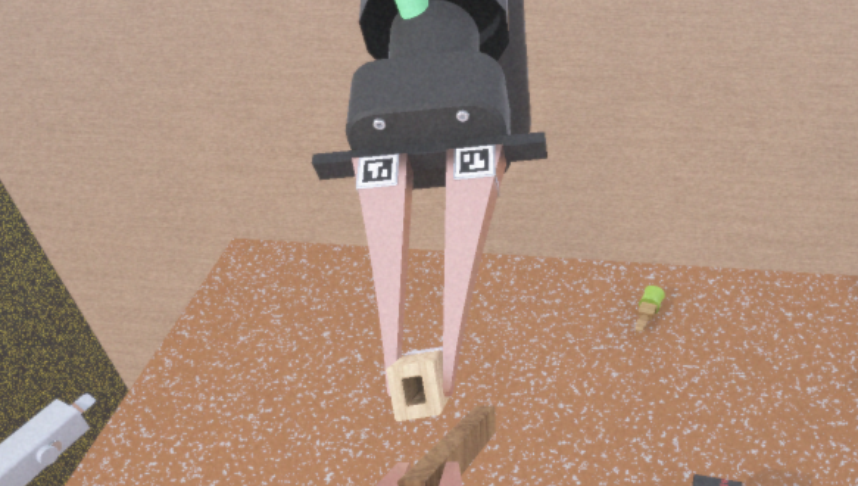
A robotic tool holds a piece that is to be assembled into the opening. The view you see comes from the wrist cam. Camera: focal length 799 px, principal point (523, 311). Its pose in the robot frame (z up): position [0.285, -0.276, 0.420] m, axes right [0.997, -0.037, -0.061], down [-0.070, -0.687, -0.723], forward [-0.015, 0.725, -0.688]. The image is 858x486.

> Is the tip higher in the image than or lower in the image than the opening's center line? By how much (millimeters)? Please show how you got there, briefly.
Tip at (485, 419), opening at (413, 391)
Gap along the axis ≈ 15.3 mm
Pushed straight in, it lands at (488, 409)
Its miss has a component of 18.6 px toward the bottom of the picture
Scale that way ≈ 3.01 px/mm
Offset = 18.6 / 3.01 = 6.2 mm
Answer: Lower, 6.2 mm
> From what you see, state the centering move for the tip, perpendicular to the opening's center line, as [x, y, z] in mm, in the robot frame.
[-23.9, 5.0, 6.1]
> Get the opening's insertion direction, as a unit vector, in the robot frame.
[0.00, 0.78, -0.63]
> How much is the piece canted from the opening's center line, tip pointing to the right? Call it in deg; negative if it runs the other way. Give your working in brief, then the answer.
Tip at (485, 419)
50 mm back along its center line: (444, 464)
If it were straight, that would be at (473, 462)
The difference has a component of 29.5 px to the left
At about 4.03 px/mm, that's 29.5 / 4.03 = 7.3 mm
Its tail end leans asin(7.3 / 50) = 8° that way, so its tip points to the right
Answer: +8
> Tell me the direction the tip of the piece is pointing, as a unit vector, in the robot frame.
[0.15, 0.77, -0.62]
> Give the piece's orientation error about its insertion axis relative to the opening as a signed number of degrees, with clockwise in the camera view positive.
8°
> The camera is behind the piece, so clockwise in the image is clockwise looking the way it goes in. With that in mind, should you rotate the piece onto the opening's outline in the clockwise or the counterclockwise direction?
Rotate it in the counterclockwise direction.
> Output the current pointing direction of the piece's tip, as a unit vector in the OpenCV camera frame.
[0.16, -0.09, 0.98]
